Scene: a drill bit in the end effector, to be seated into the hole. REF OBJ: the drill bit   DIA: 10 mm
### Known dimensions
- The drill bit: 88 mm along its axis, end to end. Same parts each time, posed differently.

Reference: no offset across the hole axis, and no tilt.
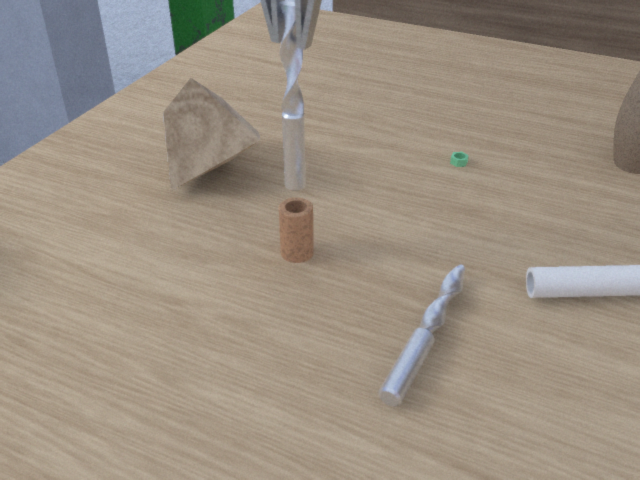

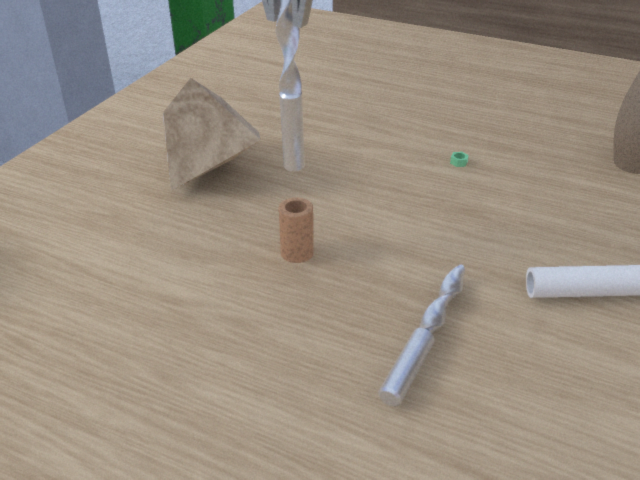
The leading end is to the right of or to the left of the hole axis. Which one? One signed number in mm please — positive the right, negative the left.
-0.2
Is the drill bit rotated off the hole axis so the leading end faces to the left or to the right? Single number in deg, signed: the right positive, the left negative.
1

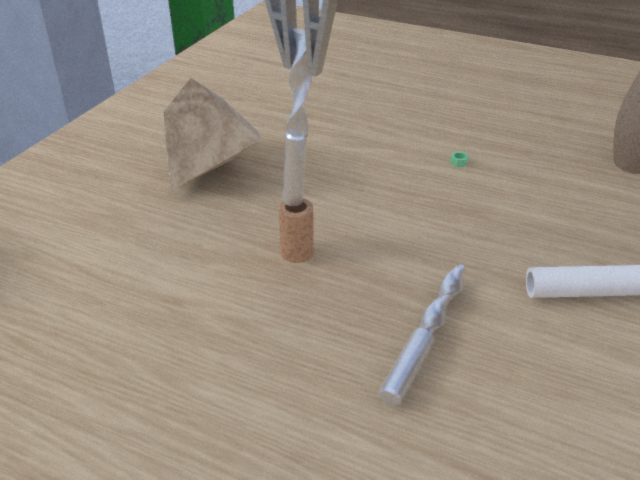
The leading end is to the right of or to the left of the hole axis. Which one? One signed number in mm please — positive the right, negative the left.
-1.6
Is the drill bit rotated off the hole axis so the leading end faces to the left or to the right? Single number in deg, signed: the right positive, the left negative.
-4

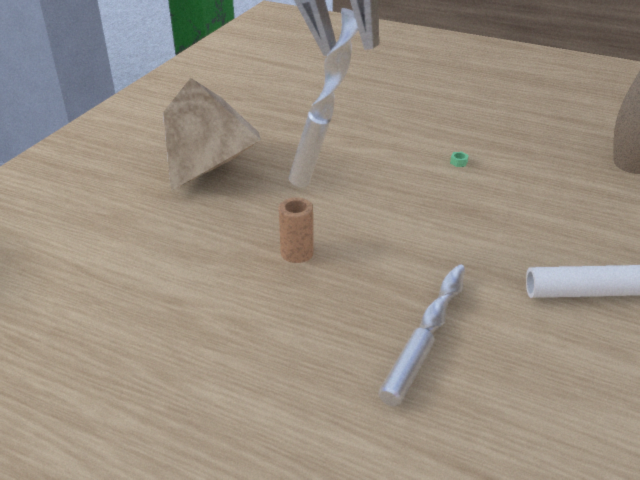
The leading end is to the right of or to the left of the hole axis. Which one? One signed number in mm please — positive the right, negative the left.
1.7
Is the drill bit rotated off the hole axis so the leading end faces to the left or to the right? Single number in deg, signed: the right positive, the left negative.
-14

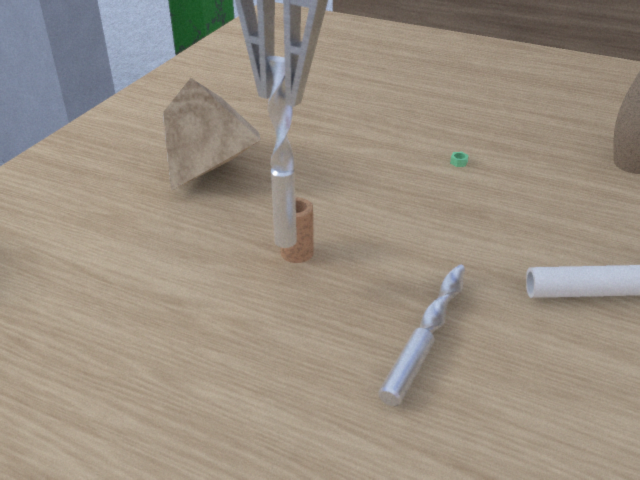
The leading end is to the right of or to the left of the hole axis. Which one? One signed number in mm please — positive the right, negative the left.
-5.4
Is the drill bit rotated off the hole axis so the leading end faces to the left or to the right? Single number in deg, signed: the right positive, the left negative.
0

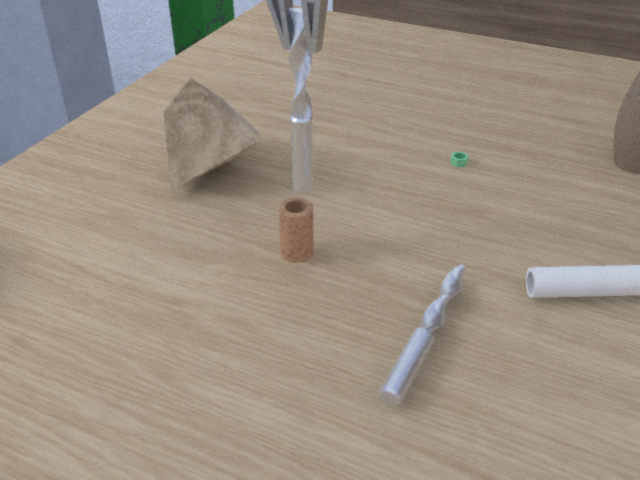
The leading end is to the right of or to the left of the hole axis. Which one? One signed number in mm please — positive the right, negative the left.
3.7
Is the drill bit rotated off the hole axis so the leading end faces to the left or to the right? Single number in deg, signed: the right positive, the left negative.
0
